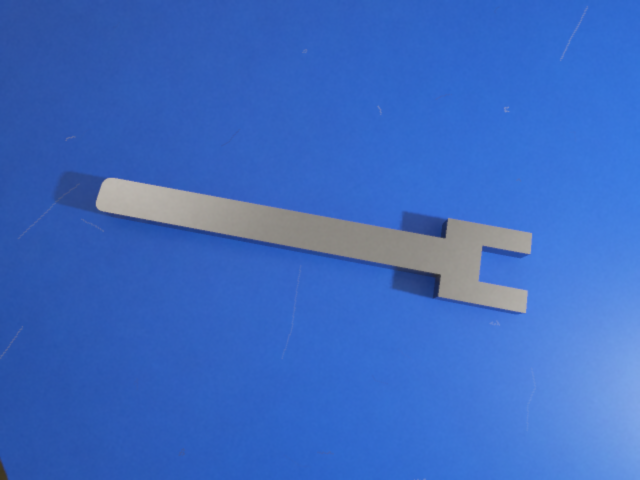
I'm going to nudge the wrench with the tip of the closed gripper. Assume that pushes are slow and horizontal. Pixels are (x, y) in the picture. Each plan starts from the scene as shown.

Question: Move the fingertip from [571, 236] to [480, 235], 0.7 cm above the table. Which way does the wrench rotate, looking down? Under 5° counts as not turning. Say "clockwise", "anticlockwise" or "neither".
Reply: neither

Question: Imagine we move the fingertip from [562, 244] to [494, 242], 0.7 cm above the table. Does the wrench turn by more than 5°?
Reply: No.

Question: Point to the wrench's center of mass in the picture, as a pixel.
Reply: [328, 237]
